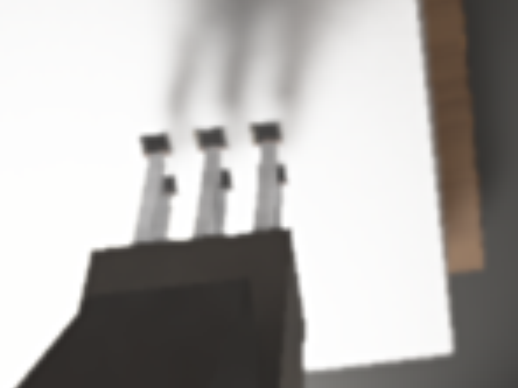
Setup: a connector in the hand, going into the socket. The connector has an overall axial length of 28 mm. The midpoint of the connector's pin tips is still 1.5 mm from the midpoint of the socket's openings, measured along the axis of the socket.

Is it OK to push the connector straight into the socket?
Yes. It's lined up and straight, so slide it straight in.
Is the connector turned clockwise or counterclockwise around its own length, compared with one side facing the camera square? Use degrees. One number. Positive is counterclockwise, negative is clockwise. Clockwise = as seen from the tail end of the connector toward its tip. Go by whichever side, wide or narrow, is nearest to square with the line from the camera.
13.6
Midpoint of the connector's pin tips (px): (216, 176)
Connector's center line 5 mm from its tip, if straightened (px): (209, 232)
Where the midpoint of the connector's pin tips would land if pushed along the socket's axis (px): (219, 159)
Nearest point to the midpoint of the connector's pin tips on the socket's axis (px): (212, 177)
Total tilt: 0.3 degrees
